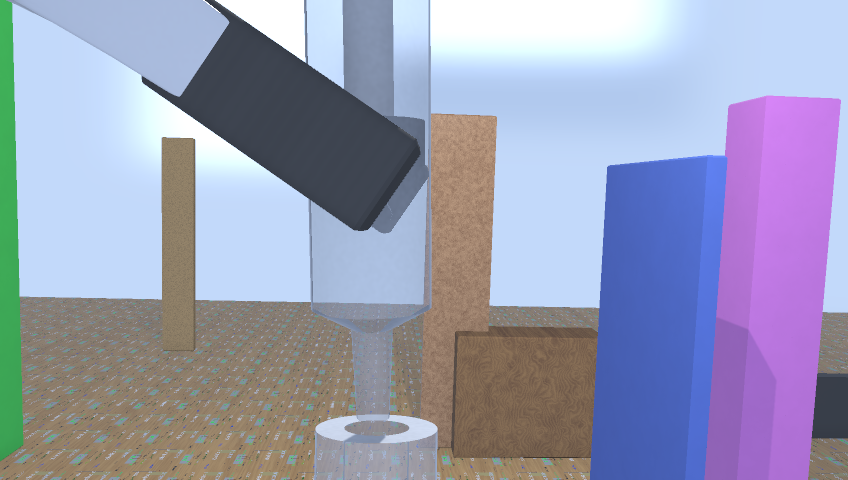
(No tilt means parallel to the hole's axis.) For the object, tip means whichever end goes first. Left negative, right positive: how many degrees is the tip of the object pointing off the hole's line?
2°
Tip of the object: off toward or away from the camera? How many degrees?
Away, 8°
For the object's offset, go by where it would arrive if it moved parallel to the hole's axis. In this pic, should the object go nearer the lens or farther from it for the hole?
Farther
